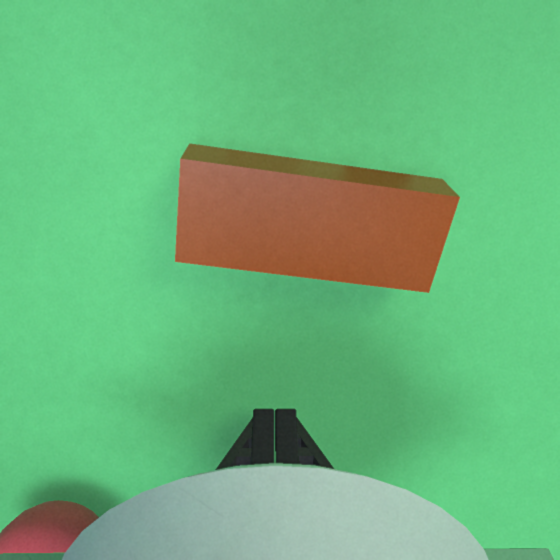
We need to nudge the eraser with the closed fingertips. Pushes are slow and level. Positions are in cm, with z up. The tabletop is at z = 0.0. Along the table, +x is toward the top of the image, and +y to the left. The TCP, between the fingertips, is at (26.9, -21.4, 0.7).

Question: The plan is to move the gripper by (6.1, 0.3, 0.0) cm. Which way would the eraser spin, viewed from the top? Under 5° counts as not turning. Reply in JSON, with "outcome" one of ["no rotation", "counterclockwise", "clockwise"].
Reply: {"outcome": "clockwise"}

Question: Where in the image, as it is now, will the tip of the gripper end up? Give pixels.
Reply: (259, 216)

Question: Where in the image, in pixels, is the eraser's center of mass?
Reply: (311, 219)

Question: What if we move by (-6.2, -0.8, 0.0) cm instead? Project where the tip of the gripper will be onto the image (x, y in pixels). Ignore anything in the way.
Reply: (299, 556)

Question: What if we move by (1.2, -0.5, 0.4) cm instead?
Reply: (293, 396)

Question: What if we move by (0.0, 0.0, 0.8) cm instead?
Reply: (274, 440)

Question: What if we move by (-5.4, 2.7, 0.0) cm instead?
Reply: (194, 541)

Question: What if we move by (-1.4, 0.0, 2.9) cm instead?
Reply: (275, 549)
